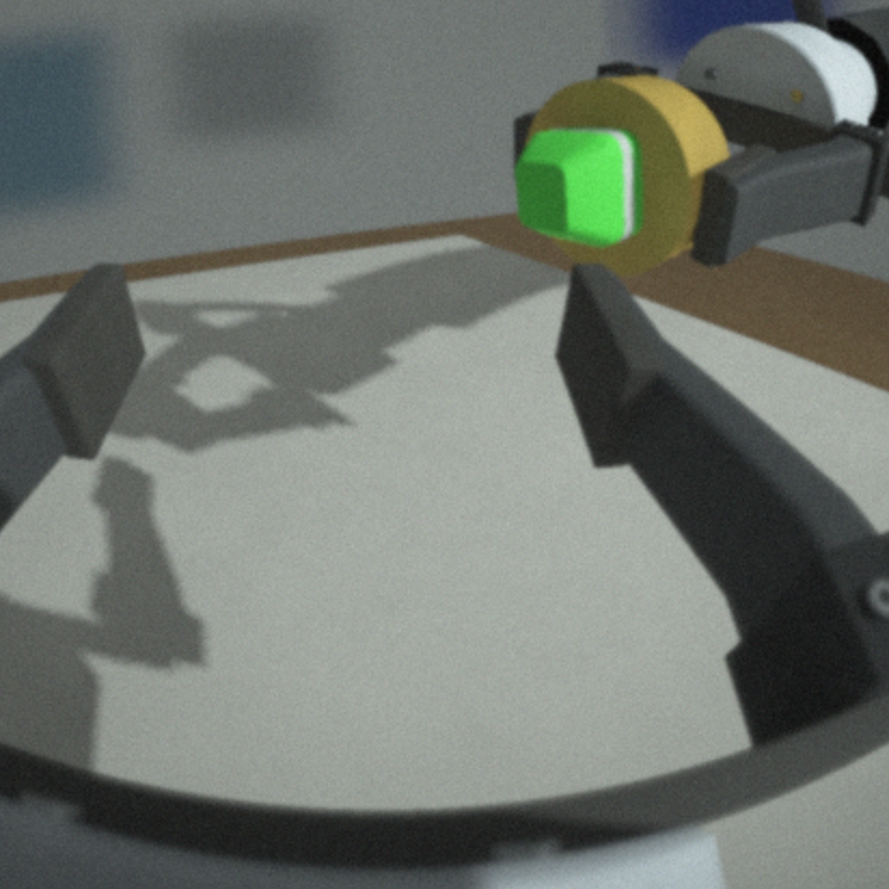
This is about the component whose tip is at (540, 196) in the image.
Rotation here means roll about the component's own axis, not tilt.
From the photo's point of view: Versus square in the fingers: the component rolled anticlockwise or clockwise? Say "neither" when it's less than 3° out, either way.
anticlockwise

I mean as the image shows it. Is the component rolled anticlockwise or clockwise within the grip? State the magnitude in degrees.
anticlockwise, 11°

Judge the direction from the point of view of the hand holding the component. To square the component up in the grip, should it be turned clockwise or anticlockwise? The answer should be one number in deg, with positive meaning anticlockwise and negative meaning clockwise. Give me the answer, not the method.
11

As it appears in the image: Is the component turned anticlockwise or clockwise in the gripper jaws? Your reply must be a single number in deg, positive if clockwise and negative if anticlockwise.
-11
